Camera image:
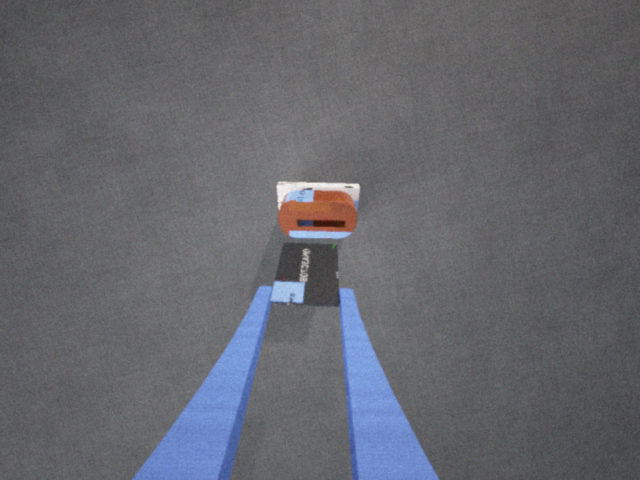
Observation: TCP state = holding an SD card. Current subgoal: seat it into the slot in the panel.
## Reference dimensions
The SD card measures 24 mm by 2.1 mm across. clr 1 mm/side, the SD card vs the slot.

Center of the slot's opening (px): [321, 224]
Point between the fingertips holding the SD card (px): [306, 291]
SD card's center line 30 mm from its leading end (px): [305, 299]
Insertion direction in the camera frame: [0.01, -0.54, 0.84]
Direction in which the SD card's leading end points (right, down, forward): [0.03, -0.63, 0.78]
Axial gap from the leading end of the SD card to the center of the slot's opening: 27.1 mm
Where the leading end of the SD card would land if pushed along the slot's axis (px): [312, 216]
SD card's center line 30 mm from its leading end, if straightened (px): [306, 293]

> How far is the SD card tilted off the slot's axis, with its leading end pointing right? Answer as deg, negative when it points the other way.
1

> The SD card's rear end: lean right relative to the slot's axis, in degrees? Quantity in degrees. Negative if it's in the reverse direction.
-1

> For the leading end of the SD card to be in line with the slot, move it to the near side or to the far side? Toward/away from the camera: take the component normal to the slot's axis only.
Far side

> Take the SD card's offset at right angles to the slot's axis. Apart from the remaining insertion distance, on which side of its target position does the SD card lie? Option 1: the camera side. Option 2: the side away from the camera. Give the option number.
1

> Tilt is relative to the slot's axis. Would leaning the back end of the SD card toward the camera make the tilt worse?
No

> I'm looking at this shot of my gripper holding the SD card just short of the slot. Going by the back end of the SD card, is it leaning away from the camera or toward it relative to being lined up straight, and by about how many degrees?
Away from the camera, 6°

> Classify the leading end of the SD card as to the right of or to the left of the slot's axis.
Left

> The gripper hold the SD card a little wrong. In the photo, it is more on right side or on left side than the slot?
Left side
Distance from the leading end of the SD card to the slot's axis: 6.7 mm
